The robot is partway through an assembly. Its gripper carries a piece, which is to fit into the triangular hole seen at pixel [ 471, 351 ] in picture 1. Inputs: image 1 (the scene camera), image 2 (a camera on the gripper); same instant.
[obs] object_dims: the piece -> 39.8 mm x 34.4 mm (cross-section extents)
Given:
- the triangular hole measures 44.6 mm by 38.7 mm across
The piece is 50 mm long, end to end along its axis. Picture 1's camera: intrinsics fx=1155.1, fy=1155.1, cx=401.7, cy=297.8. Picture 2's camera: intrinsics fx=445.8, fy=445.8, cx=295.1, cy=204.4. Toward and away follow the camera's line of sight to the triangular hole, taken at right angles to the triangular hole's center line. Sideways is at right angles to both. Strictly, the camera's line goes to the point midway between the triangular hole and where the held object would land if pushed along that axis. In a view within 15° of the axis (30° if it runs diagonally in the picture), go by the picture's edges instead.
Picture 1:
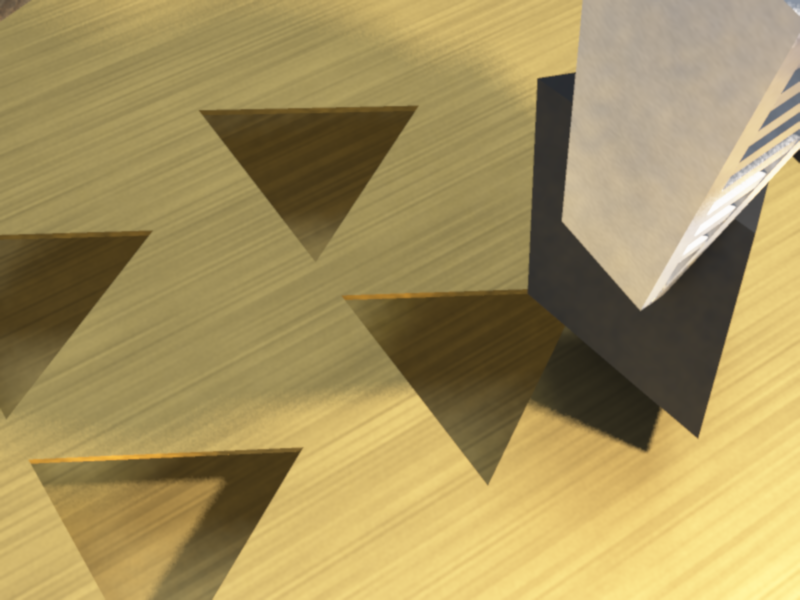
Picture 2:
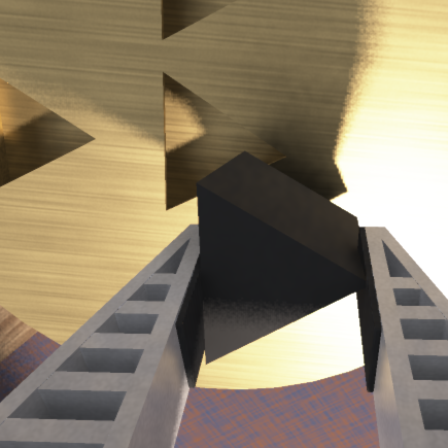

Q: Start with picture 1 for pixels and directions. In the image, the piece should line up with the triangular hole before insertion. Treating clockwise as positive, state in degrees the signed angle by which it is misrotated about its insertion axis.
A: -5°
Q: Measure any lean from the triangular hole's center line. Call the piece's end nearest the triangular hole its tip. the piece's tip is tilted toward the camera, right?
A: yes
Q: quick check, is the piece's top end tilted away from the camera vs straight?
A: yes
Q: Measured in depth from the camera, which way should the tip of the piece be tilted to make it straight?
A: Away from the camera
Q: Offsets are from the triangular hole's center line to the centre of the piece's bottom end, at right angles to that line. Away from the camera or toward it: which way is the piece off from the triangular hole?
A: away
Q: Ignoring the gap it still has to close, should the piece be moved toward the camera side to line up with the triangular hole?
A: Yes
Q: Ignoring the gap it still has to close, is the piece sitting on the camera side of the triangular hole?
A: No
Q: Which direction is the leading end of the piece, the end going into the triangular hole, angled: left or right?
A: right
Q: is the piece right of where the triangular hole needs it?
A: yes
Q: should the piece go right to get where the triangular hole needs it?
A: no
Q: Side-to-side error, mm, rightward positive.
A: 29.1 mm
